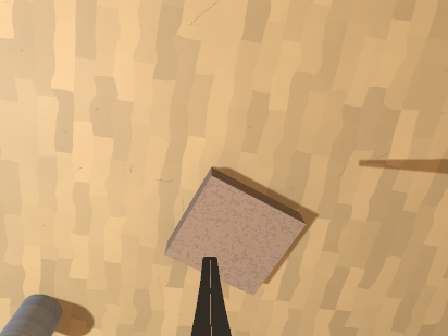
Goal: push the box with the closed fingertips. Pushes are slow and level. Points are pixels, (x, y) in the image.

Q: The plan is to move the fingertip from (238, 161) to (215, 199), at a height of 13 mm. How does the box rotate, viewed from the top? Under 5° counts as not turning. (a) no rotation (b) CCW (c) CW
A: b
